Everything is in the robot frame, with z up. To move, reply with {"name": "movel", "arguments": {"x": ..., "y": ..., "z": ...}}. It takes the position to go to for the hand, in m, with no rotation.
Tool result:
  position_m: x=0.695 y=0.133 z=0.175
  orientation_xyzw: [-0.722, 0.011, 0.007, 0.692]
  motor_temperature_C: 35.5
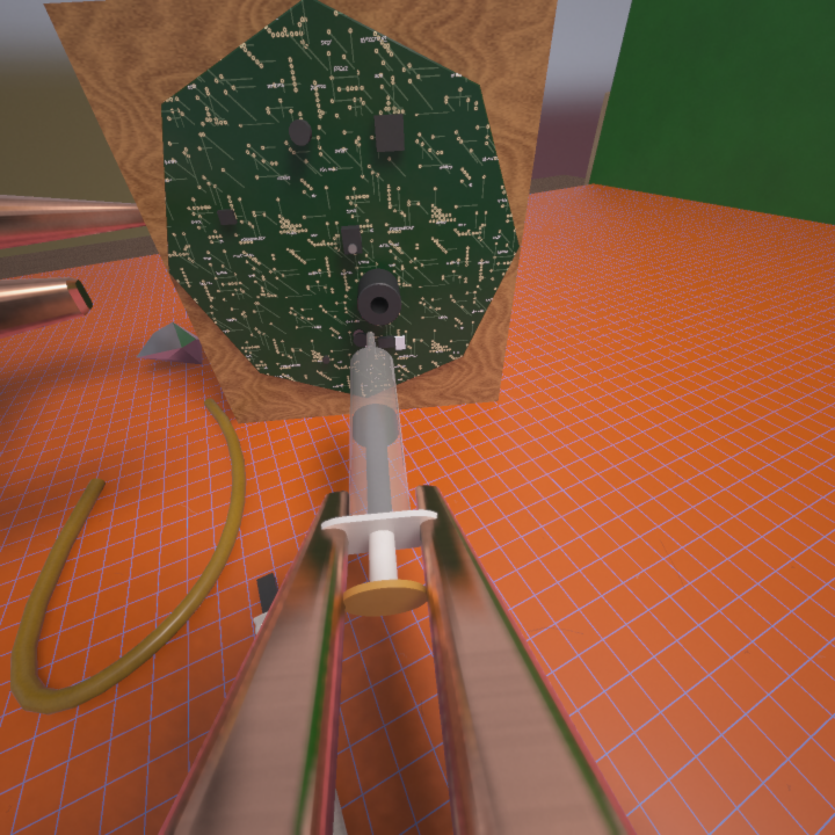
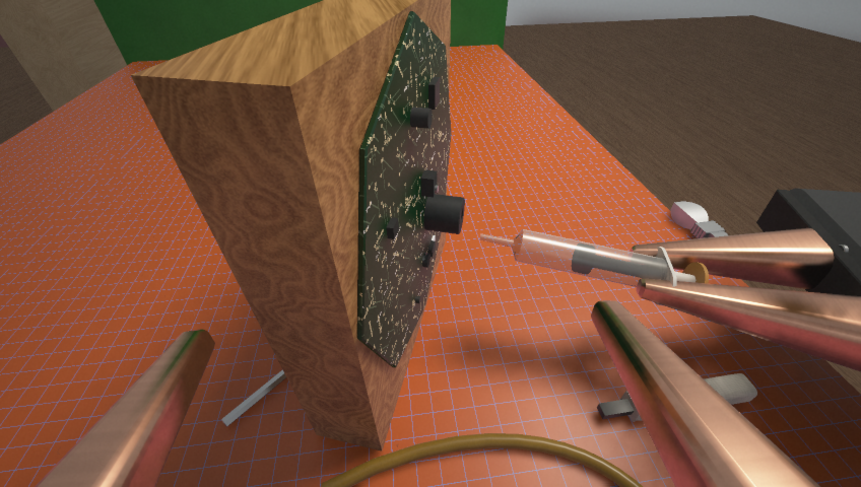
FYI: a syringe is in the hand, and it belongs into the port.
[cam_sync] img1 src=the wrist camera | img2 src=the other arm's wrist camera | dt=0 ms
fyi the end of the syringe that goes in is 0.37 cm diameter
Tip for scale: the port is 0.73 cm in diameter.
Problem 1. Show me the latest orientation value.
[-0.722, 0.011, 0.007, 0.692]
